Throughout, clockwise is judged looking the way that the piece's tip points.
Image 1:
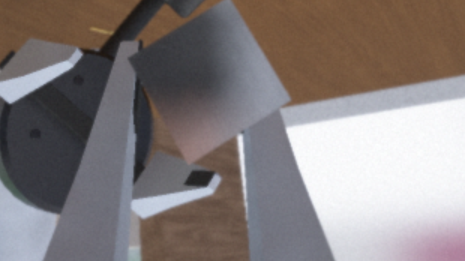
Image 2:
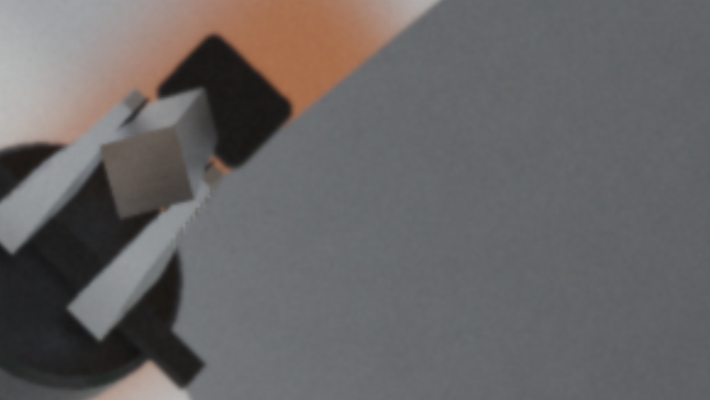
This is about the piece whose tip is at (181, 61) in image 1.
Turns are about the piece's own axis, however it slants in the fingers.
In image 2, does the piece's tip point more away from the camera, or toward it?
Toward
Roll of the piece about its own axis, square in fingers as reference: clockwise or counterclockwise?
Counterclockwise
